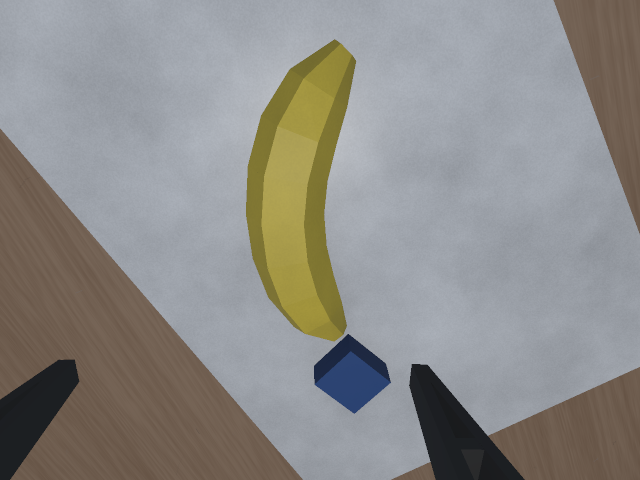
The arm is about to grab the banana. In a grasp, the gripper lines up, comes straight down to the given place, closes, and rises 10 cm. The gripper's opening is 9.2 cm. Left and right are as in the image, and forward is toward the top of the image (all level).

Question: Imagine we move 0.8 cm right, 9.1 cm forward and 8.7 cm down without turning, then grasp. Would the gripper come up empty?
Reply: Yes
